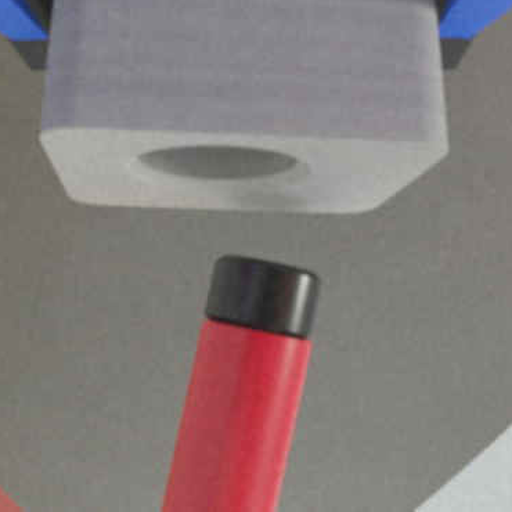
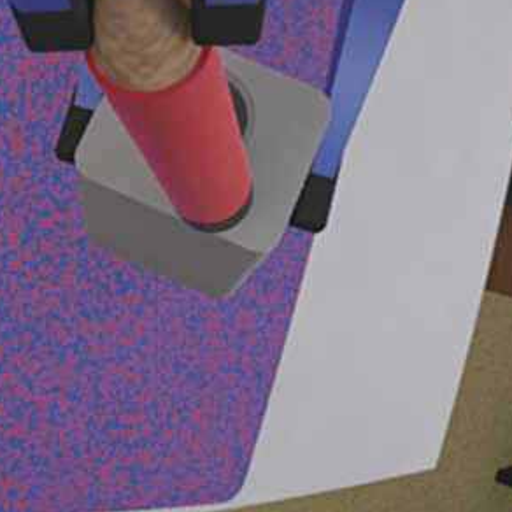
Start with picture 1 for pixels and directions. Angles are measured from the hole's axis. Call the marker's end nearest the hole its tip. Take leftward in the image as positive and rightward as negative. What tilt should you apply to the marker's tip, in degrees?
11.5°
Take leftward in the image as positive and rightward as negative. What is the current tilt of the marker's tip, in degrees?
-11.5°
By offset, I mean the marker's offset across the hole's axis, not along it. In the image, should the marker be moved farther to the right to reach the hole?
No
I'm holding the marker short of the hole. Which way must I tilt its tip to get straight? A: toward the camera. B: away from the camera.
B
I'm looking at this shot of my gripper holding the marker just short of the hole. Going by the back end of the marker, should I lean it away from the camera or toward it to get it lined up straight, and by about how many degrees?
Toward the camera, 2.6°
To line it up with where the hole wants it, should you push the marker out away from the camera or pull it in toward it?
Pull in
